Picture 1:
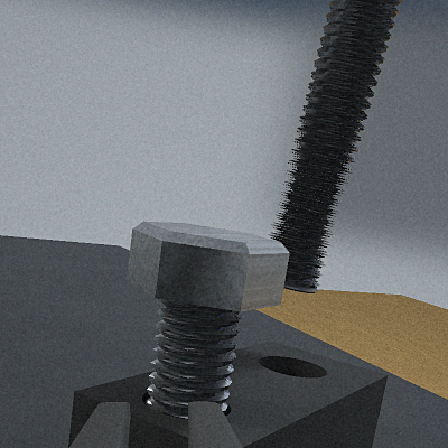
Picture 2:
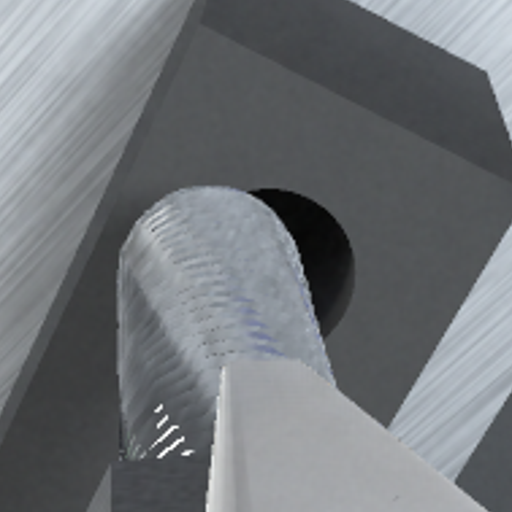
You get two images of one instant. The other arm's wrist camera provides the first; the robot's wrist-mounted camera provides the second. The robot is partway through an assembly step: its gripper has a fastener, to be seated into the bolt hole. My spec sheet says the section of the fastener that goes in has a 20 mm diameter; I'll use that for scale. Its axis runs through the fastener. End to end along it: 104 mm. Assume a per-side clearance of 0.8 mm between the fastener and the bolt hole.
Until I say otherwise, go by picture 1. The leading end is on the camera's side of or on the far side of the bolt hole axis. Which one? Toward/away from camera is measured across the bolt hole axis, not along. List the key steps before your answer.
Picture 1: leading end at [286, 285], bolt hole at [292, 366]
Picture 2: leading end at [207, 271], bolt hole at [266, 276]
Let g be the gap along the axis, d the offset away from picture 1's camera, and s the offset to the right in picture 1
s ≈ -6.3 mm
In picture 1 it looks 24.8 mm out along the axis: 0.97 g + 0.26 d = 24.8
In picture 2 it looks -0.2 mm out along the axis: 0.31 g - 0.95 d - 0.03 s = -0.2
Solving: g = 23.4 mm, d = 8.0 mm
Final answer: far side
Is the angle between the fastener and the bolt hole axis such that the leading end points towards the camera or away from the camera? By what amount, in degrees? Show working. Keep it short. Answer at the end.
If it were straight, the fastener would be seen about 82° from end-on
It's seen about 83° from end-on
Its back end leans 83 - 82 = 1° away from the camera, so its leading end points towards the camera
Final answer: towards, 1°
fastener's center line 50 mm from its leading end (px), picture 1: [331, 123]
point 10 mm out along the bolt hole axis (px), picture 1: [298, 335]
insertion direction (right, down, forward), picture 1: [-0.14, 0.96, 0.24]
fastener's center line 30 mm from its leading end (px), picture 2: [221, 363]
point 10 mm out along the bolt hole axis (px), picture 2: [264, 303]
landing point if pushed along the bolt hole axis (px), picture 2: [217, 210]
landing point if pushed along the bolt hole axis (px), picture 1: [274, 356]
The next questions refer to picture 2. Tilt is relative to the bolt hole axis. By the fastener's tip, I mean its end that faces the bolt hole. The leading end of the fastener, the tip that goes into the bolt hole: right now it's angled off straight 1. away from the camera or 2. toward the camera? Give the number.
1
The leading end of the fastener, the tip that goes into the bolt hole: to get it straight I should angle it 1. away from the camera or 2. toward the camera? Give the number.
2
